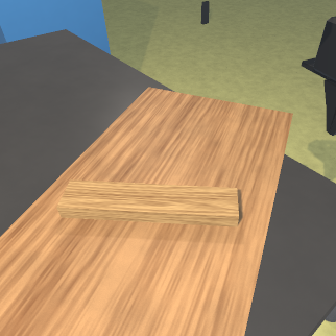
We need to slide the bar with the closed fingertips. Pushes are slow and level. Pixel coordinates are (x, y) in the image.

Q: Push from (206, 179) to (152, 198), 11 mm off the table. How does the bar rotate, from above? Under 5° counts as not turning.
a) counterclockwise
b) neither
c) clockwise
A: c
